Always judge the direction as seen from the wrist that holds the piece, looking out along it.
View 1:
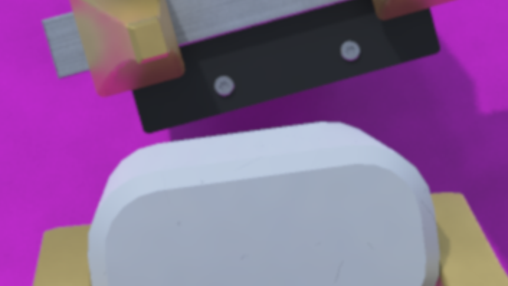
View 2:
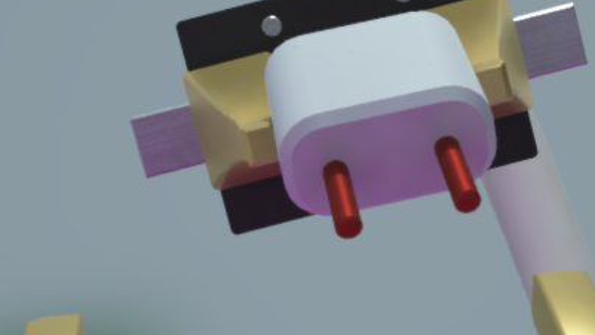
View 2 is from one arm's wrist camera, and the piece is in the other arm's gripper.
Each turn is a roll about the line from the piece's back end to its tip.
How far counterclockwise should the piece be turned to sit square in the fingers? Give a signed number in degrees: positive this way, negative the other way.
-3
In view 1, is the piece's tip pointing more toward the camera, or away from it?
Away
